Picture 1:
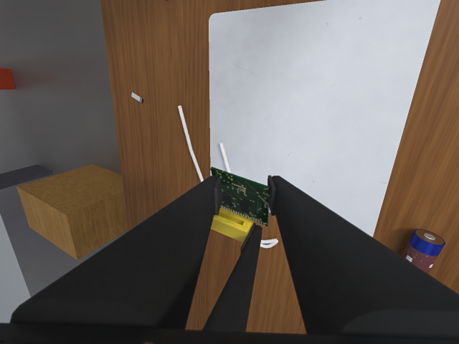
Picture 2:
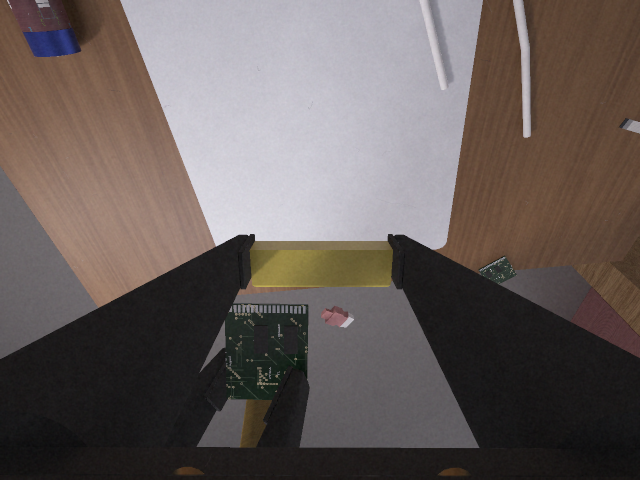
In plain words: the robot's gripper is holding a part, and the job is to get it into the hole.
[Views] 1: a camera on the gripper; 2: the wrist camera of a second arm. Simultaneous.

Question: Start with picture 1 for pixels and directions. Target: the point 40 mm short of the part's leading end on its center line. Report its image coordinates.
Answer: (239, 185)
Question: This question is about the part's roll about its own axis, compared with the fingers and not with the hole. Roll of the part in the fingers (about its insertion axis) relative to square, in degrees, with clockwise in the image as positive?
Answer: 25.1°
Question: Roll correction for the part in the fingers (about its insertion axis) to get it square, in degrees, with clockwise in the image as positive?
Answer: -25.1°
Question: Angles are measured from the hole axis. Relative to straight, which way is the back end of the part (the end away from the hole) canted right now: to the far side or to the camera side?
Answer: Camera side
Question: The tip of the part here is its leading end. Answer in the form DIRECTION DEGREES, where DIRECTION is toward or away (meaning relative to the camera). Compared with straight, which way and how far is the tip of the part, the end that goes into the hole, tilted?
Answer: away 8.8
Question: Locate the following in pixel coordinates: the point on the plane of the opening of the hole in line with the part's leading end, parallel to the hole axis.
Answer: (243, 224)
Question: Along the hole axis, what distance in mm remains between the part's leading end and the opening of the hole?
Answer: 10.5 mm
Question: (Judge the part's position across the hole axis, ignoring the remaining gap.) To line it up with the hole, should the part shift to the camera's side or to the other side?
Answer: the other side
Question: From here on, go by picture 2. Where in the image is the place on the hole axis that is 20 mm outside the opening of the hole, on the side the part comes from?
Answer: (312, 321)
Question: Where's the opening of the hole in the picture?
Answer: (311, 282)
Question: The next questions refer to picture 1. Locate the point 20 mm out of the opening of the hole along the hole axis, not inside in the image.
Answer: (218, 197)
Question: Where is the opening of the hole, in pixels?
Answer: (220, 214)
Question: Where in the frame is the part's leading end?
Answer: (243, 215)
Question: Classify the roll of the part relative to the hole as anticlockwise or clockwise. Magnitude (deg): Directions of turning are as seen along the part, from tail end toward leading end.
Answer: Clockwise, 0.7°
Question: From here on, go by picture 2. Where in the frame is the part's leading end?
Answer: (266, 303)
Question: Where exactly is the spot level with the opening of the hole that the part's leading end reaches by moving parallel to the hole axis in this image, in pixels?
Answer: (265, 283)
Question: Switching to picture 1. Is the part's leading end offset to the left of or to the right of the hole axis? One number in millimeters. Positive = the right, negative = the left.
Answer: 17.9
